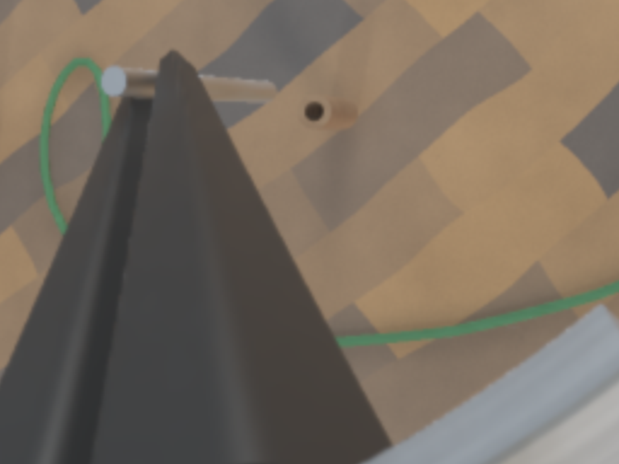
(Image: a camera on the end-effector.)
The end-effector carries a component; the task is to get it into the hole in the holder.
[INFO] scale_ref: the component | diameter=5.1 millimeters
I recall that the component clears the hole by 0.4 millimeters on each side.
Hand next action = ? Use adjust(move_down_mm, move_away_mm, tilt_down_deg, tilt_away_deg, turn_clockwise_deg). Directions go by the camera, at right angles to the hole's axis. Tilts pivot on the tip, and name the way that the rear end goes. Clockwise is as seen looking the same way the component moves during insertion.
adjust(3.6, 1.5, -2, -2, 0)
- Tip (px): (266, 91)
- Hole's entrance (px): (314, 111)
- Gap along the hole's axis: 42.3 mm
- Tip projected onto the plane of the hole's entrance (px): (320, 99)
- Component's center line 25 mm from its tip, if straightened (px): (223, 85)
